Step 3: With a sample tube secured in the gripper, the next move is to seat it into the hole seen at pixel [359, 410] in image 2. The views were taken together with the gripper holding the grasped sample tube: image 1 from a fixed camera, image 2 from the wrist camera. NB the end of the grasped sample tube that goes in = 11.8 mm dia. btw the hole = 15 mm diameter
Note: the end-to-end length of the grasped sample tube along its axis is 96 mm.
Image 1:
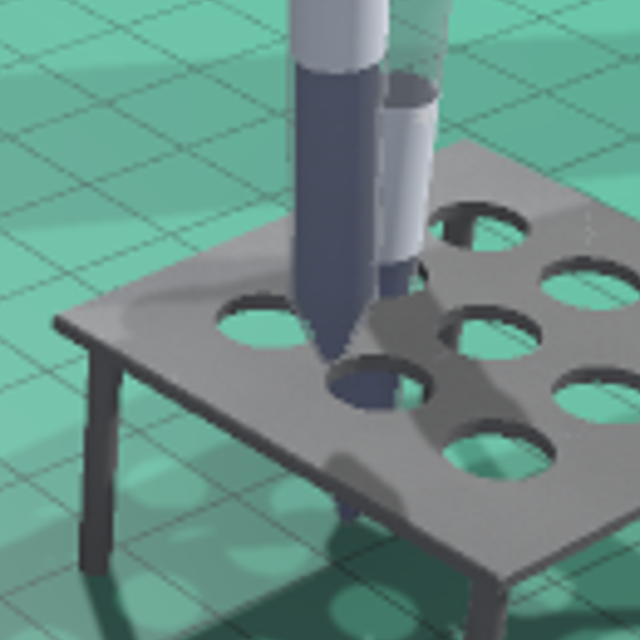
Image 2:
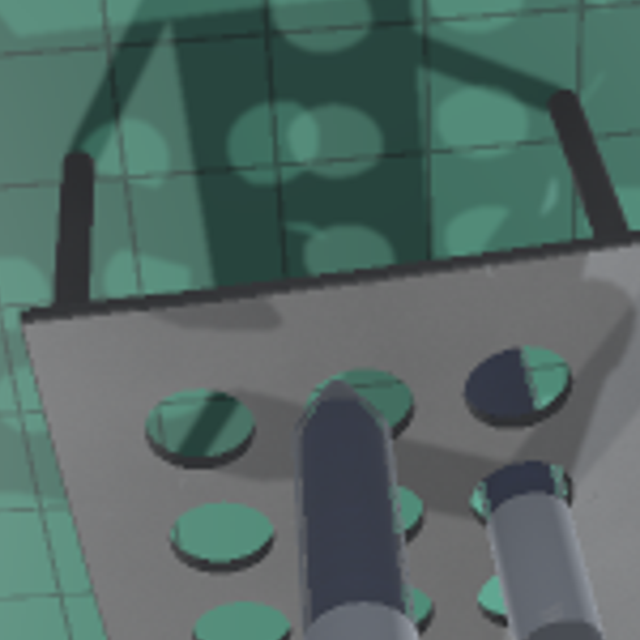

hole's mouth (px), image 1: (380, 383)
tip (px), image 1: (331, 360)
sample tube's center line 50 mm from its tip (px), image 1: (337, 29)
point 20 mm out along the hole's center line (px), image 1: (395, 253)
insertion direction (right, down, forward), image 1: [0.01, 0.78, 0.62]
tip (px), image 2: (337, 388)
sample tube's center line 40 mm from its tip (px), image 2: (356, 597)
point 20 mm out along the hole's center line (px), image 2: (376, 516)
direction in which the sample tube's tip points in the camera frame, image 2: [-0.07, -0.34, 0.94]
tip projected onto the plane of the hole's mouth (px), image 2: (330, 338)
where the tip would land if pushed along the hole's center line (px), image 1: (324, 424)
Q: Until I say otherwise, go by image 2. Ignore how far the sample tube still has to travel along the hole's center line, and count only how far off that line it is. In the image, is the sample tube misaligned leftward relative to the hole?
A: Yes
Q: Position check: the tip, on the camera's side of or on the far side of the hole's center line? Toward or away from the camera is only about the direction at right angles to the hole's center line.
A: camera's side
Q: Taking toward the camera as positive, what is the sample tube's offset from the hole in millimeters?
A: 13.5 mm
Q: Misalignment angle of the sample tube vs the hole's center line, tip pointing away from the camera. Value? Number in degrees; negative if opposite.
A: 8
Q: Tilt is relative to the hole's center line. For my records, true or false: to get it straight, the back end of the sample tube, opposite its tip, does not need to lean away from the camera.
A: False
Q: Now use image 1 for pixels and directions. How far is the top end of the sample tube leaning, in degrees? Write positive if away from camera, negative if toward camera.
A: -7°
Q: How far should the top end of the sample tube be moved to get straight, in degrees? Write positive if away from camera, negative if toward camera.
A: +7°
